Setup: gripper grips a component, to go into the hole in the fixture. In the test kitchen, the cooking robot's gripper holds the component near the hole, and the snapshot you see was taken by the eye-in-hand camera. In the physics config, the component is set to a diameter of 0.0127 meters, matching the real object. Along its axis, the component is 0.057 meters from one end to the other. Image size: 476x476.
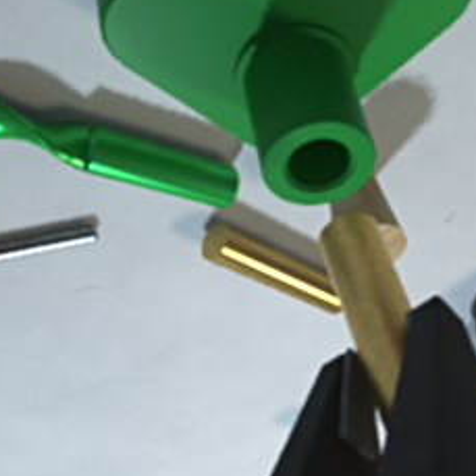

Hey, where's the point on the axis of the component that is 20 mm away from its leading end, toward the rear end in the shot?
[377, 311]
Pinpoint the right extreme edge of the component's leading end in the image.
[377, 225]
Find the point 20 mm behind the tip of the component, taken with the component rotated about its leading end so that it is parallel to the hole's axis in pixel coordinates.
[370, 315]
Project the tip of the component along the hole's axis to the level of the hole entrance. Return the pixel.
[331, 173]
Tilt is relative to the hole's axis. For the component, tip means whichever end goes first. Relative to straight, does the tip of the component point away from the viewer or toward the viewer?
away
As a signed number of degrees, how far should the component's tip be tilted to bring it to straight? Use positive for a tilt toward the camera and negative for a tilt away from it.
+1.9°
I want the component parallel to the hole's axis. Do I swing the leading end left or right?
Right
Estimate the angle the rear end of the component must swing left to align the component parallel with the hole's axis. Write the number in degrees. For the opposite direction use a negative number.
4.2
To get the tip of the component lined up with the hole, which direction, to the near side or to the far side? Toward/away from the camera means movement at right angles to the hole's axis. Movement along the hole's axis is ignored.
Near side
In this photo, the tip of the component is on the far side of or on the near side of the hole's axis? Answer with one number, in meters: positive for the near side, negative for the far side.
-0.0029
